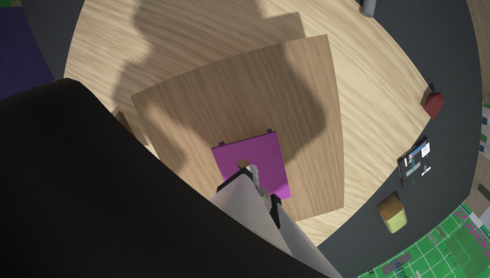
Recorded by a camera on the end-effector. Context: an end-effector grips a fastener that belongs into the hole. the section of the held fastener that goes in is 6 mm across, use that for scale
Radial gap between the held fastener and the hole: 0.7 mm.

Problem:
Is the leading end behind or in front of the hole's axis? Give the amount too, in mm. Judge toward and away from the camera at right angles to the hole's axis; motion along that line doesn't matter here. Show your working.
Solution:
Leading end at (251, 168), hole at (243, 164)
Gap along the axis ≈ 13.1 mm
Pushed straight in, it lands at (251, 156)
Its miss has a component of 8.0 px toward the viewer
Scale that way ≈ 1.47 px/mm
Offset = 8.0 / 1.47 = 5.4 mm
Final answer: 5.4 mm in front

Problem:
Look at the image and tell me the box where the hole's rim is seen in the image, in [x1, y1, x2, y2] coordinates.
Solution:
[237, 159, 249, 169]

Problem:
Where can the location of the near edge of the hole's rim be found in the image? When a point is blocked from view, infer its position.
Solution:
(243, 159)

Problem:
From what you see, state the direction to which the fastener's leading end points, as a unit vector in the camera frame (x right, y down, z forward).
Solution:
[-0.01, -0.45, 0.89]

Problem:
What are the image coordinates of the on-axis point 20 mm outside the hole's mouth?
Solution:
(242, 185)

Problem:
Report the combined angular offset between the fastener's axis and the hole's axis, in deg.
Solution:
2
